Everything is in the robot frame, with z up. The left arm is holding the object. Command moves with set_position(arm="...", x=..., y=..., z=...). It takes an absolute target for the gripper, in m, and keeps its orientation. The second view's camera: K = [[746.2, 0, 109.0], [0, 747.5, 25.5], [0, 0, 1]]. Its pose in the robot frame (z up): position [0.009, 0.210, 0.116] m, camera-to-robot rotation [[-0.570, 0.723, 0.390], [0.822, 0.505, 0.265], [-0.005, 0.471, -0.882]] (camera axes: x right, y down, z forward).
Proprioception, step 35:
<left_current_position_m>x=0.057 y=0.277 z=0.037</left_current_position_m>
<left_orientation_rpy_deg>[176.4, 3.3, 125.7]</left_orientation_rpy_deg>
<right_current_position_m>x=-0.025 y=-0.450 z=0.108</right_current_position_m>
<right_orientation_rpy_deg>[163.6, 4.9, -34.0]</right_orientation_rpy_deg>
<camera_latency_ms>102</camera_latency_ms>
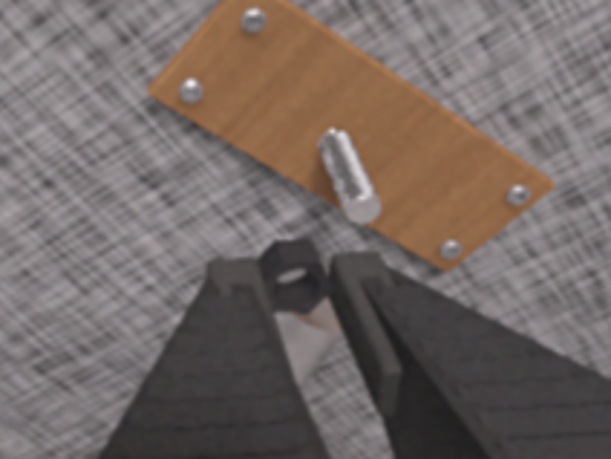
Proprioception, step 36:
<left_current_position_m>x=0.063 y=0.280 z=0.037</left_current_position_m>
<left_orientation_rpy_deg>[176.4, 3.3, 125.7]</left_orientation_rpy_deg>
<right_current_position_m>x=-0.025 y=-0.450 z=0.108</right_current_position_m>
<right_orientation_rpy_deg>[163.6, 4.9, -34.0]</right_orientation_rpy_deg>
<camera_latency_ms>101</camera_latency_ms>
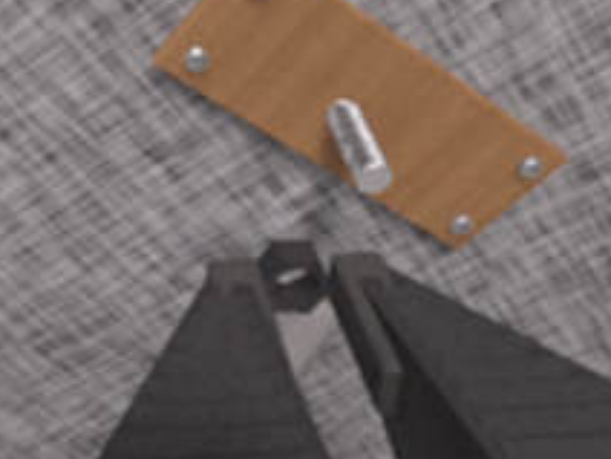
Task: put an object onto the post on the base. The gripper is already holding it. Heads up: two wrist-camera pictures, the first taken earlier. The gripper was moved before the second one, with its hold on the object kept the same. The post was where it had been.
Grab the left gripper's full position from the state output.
x=0.063 y=0.280 z=0.037
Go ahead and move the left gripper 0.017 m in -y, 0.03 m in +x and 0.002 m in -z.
set_position(arm="left", x=0.093, y=0.263, z=0.035)
